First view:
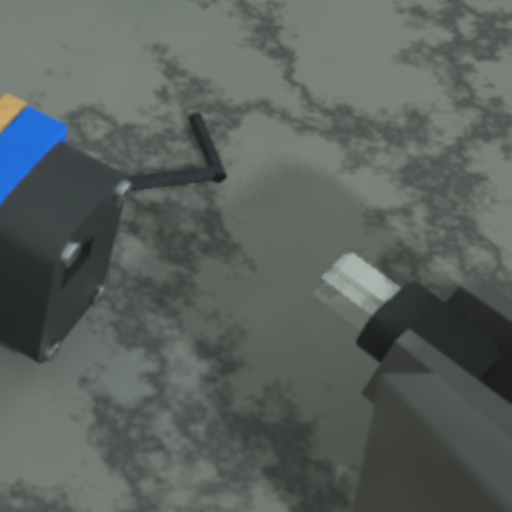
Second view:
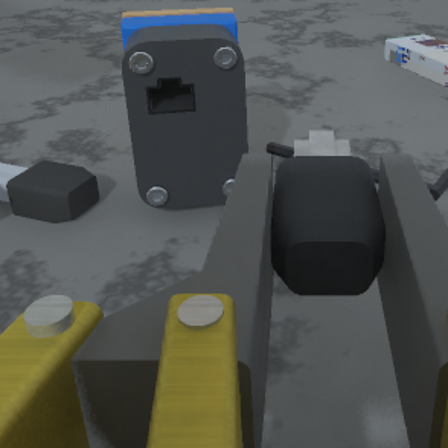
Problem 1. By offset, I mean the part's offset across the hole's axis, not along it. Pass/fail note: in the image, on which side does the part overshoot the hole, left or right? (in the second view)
Right
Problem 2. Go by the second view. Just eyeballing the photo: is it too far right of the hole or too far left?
It's too far right.
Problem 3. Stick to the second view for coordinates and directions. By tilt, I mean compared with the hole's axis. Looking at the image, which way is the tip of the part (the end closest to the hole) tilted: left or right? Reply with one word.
right
